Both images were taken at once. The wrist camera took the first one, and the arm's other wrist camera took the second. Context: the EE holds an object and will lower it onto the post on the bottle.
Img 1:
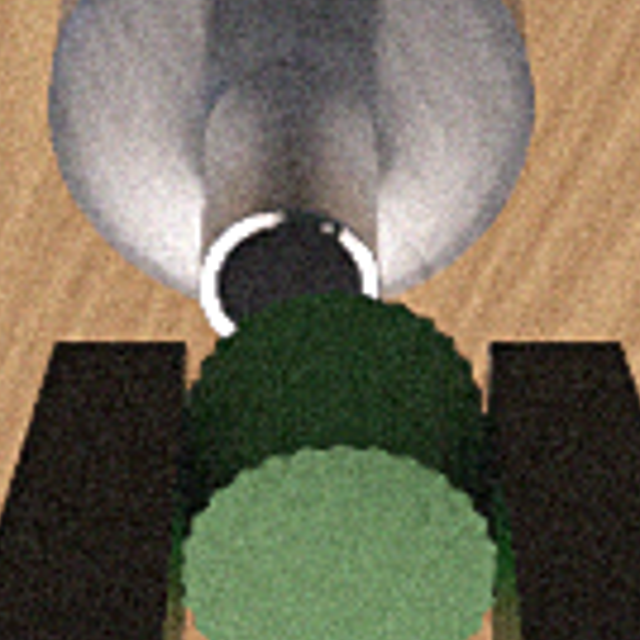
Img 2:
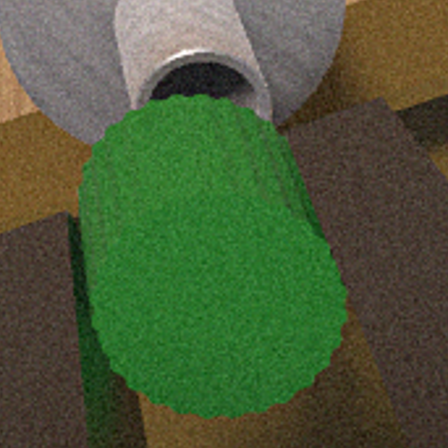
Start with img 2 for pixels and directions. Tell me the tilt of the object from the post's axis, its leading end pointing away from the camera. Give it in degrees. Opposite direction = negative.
1.1

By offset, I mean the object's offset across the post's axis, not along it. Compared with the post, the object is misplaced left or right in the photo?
Left

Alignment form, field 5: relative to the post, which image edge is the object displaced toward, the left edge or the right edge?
Left edge

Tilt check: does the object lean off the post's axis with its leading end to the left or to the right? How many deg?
Right, 0.5°

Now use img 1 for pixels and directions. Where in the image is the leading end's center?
[335, 413]

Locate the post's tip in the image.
[289, 286]

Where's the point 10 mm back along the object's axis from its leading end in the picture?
[338, 528]

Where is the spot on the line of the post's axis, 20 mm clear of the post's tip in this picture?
[287, 492]

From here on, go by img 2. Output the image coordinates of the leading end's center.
[191, 198]

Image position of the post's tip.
[203, 112]

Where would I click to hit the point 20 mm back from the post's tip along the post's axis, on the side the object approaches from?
[246, 252]

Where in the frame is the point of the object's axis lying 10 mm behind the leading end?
[210, 274]

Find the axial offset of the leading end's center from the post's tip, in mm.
12.1 mm

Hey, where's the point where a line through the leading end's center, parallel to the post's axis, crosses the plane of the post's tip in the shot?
[170, 118]

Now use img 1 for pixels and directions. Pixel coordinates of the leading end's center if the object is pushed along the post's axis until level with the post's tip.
[333, 293]
